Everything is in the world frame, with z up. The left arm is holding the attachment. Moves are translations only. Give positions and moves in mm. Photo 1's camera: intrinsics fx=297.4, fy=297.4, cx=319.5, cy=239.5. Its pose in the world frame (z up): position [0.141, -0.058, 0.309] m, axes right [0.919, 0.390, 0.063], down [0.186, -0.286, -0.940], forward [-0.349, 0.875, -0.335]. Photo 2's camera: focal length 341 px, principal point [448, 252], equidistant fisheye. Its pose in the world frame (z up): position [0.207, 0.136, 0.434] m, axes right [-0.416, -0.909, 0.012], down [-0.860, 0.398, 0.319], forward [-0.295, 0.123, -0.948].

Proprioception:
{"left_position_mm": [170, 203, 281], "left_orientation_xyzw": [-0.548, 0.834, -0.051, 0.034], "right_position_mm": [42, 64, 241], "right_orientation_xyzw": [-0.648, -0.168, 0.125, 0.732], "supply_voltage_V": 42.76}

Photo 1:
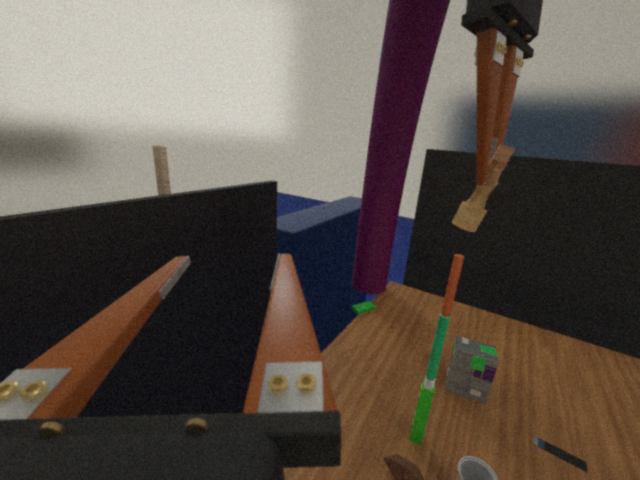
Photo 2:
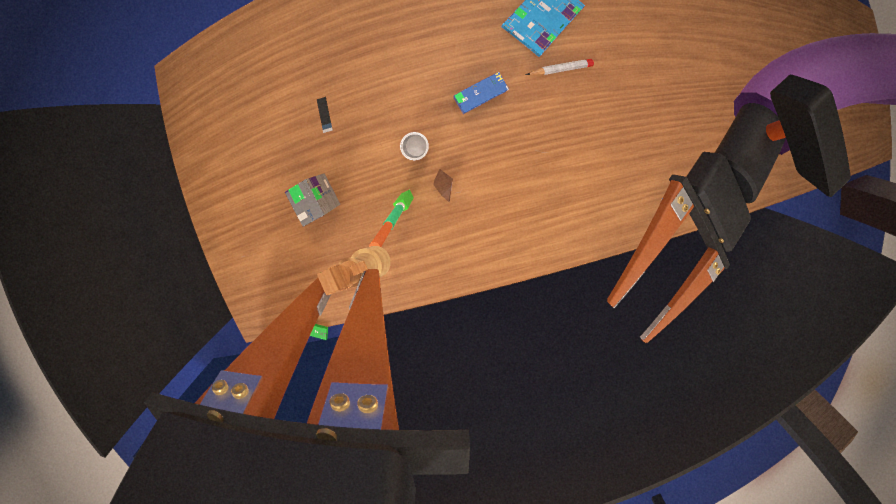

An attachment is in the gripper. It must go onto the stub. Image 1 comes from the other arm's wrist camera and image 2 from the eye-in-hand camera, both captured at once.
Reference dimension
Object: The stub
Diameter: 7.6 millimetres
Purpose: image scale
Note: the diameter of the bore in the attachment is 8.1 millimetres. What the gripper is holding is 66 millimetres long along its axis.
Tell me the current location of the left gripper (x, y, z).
[170, 203, 281]
